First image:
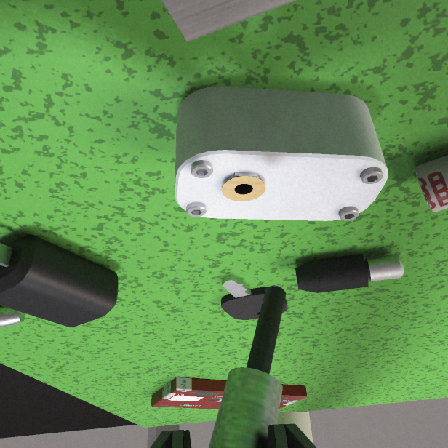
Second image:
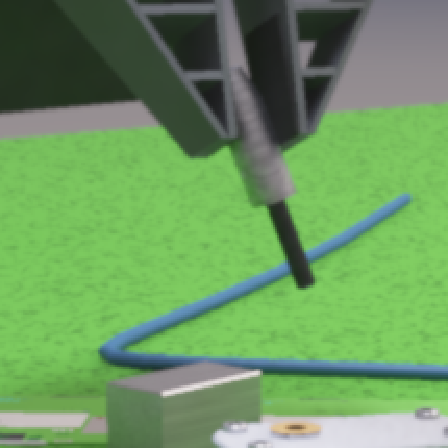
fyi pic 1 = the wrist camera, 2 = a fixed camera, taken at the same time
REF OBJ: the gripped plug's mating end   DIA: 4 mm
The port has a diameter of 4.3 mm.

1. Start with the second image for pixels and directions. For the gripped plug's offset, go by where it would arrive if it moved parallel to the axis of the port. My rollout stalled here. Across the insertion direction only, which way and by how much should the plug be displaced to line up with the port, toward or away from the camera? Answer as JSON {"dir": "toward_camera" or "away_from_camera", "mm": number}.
{"dir": "toward_camera", "mm": 5}
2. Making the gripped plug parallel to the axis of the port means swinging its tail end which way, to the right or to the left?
Right
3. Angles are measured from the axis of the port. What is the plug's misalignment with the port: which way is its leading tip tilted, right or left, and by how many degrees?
Right, 20 degrees
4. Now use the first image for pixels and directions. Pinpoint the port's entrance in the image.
(243, 189)
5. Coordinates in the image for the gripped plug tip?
(276, 289)
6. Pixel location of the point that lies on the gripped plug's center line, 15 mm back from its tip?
(259, 364)
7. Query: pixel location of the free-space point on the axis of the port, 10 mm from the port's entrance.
(246, 226)
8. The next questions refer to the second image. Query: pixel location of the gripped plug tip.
(307, 287)
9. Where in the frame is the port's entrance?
(295, 427)
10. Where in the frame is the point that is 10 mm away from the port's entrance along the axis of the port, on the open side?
(295, 377)
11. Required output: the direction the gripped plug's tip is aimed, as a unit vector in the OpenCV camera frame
[0.31, 0.91, 0.25]
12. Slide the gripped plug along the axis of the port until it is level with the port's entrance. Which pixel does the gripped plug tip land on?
(307, 421)
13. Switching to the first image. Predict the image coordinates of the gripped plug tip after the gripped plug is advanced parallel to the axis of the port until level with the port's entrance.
(263, 178)
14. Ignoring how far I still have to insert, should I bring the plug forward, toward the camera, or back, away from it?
I should bring it back.
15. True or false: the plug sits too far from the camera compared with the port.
False
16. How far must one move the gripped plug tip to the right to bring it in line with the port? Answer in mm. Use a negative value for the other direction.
-5
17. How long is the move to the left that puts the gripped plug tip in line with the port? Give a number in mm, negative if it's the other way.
5
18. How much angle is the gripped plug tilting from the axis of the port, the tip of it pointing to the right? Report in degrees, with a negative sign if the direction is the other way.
17
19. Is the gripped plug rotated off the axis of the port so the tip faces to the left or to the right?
Right
